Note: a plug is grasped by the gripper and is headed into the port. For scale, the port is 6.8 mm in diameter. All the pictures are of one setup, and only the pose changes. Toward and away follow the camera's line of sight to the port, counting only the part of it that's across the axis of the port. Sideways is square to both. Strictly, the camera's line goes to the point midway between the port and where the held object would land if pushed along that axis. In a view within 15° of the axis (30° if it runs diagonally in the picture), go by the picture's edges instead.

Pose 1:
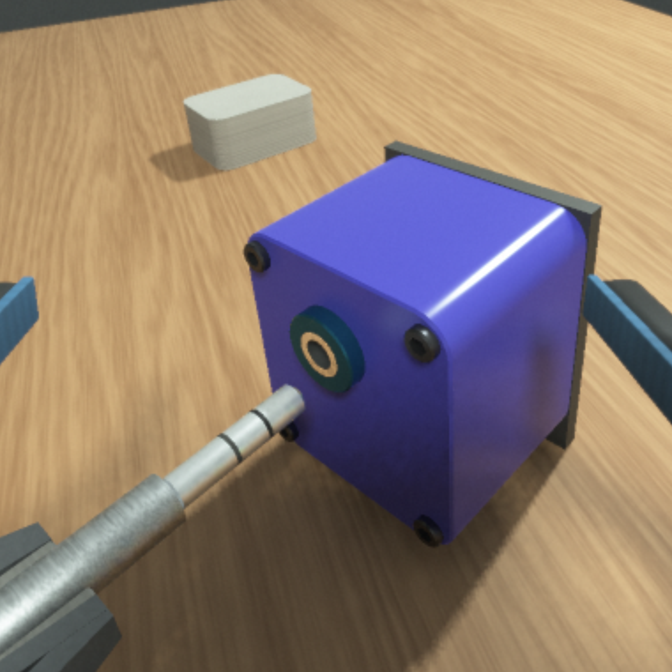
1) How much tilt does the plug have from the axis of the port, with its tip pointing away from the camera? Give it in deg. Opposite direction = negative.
+1
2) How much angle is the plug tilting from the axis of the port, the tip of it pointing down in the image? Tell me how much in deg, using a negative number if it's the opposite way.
-1

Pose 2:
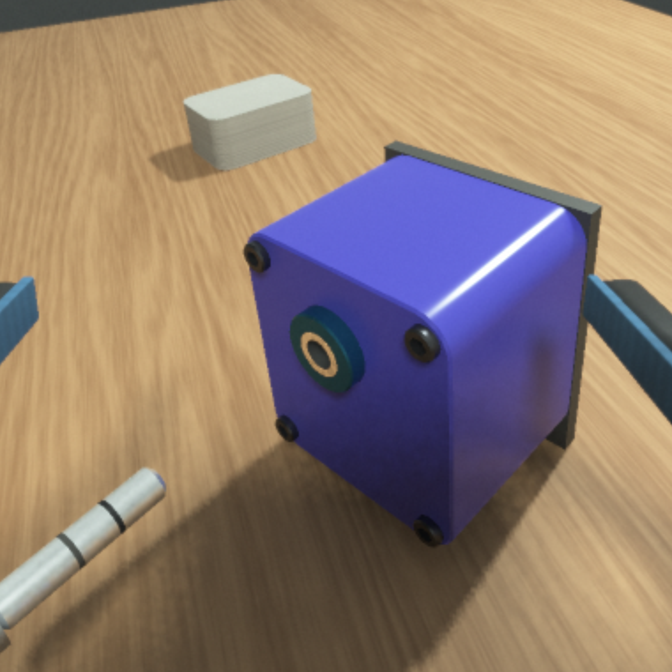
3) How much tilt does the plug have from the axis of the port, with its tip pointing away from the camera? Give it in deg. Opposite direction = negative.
+3
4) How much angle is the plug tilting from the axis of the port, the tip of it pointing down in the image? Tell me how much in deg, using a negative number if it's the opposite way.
-4
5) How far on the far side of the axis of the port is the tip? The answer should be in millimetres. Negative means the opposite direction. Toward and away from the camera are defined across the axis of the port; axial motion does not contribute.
+4
